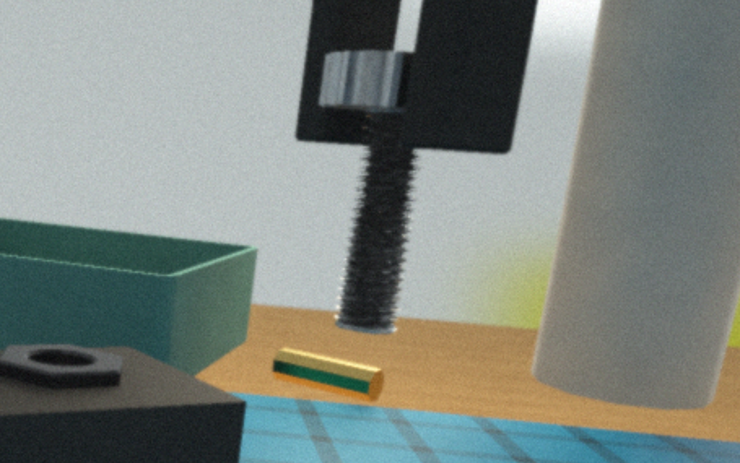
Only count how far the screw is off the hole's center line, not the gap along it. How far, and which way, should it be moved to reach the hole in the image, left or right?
40 mm left
